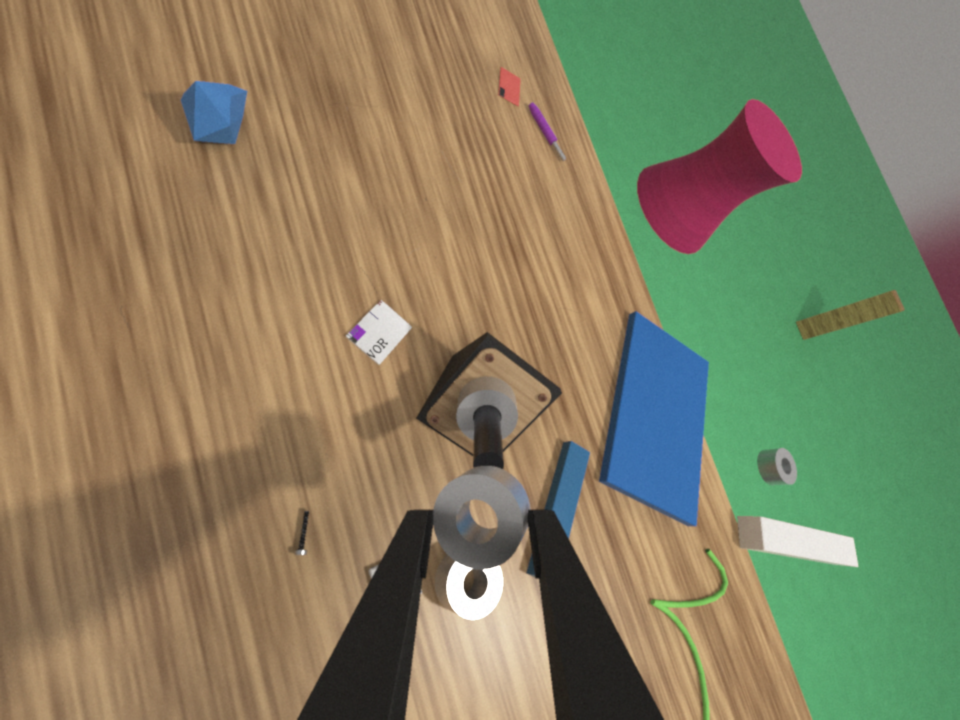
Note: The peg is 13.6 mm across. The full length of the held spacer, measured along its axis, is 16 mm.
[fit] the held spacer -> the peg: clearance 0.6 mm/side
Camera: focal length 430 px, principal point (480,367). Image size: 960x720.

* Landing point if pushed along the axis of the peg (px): (487,463)
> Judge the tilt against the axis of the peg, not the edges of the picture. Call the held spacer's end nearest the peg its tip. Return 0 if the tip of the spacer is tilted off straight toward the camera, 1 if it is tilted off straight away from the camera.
1
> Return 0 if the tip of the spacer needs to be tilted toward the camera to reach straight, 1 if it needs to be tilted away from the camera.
0
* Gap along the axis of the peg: 27.4 mm
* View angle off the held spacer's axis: 21.4°
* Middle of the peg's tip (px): (488,464)
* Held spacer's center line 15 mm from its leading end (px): (477,520)
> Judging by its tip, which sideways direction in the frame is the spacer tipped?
Right
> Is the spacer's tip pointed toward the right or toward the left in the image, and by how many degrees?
Toward the right, 14.8°
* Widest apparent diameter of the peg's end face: 31 px
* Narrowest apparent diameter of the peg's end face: 25 px
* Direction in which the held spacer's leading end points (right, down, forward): [0.27, 0.04, 0.96]
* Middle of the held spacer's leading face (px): (488,508)
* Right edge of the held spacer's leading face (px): (530,510)
